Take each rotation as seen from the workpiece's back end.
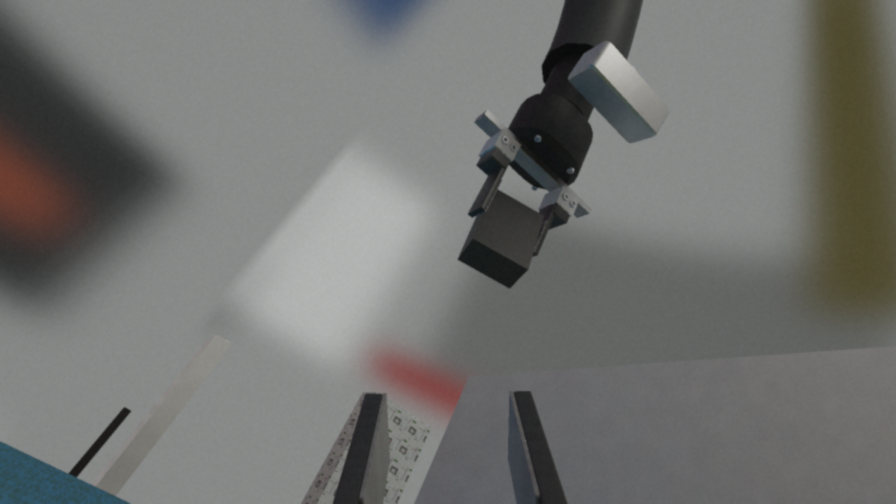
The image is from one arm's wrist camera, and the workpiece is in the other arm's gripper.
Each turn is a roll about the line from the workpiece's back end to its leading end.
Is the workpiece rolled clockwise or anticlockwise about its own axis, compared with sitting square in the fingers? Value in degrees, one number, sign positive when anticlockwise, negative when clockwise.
-16
